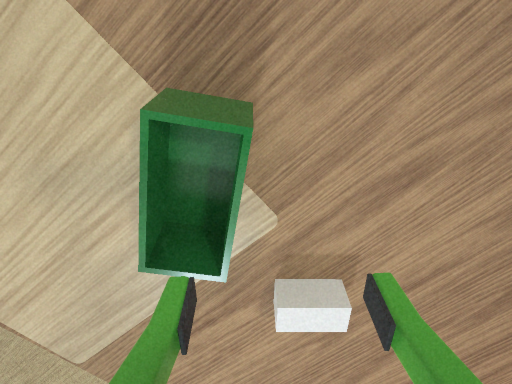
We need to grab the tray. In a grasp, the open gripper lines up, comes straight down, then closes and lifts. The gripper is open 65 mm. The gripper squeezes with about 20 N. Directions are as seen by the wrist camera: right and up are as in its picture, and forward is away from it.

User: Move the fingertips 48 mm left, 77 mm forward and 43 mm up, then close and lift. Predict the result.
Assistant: It's held firmly, and lifts cleanly.

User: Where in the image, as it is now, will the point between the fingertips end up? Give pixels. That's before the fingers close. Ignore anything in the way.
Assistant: (193, 181)

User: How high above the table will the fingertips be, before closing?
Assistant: 22 mm
